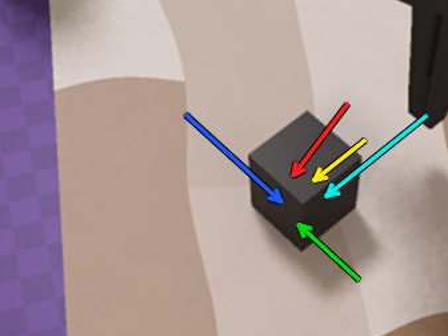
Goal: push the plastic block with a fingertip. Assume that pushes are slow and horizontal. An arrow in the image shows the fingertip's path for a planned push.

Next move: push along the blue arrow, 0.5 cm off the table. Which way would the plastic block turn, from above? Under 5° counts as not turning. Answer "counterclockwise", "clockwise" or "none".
counterclockwise
